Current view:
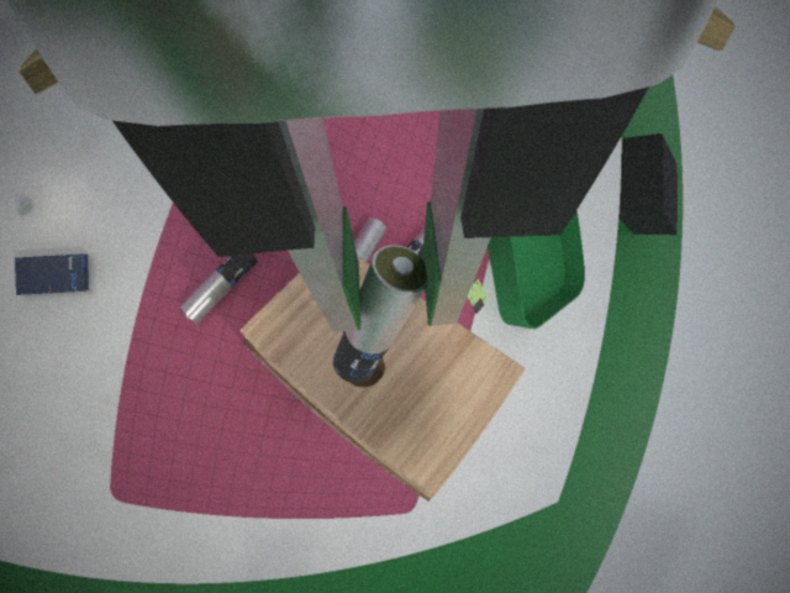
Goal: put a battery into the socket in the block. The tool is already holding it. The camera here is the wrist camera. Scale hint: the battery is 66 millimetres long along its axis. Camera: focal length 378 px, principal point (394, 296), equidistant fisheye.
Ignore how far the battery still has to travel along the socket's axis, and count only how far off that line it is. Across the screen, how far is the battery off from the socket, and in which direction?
4 mm to the left
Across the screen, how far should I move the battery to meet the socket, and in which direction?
4 mm to the right
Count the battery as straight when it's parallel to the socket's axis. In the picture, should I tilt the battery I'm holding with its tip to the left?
No
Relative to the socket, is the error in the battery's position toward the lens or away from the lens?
Toward the lens
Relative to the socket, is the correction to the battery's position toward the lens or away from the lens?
Away from the lens
